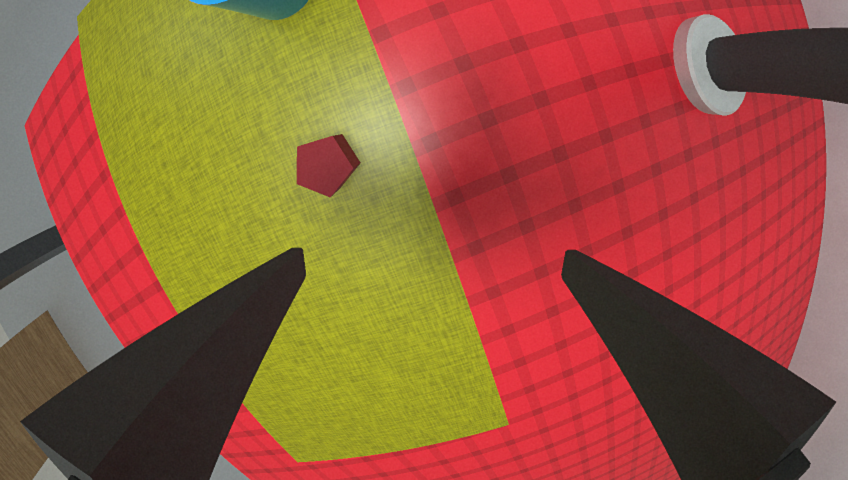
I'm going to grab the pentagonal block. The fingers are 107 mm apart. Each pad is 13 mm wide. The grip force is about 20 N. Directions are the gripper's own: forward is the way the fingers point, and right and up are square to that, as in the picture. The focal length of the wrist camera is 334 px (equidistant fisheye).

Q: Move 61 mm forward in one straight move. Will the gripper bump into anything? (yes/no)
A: no

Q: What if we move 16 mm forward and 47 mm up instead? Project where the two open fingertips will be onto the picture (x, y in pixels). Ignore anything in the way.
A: (308, 142) and (561, 147)

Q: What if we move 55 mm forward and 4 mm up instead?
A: (334, 214) and (526, 216)

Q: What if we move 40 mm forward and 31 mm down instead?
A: (333, 283) and (526, 284)

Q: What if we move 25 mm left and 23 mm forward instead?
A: (272, 240) and (495, 243)

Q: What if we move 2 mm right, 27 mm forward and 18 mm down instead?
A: (329, 273) and (541, 274)

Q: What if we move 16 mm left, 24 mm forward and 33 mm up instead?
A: (282, 172) and (519, 173)

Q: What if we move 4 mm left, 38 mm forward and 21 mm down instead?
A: (324, 268) and (523, 270)
